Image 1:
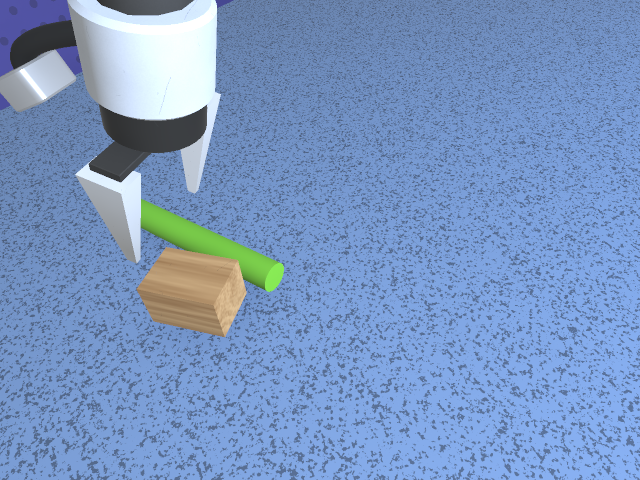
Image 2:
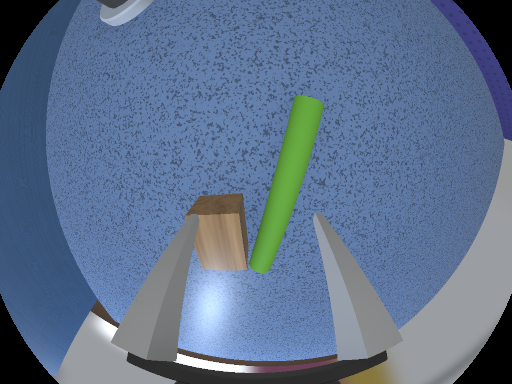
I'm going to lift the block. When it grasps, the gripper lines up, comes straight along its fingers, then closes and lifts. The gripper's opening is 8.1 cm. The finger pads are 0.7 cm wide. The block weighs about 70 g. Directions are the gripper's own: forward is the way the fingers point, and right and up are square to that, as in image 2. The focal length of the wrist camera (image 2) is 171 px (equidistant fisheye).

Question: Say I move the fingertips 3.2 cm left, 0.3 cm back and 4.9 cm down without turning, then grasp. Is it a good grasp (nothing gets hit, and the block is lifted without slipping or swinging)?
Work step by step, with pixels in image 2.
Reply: Open fingertips: [178, 255] and [266, 259]
Their height above the table: 4.5 cm
Way in: clear.
Between the pads: nothing. They close 0.3 cm short of it.
Answer: No

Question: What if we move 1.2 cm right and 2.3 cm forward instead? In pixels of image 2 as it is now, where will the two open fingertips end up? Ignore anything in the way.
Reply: [219, 197] and [320, 196]

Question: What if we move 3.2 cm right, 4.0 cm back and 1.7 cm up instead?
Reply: [237, 254] and [387, 241]
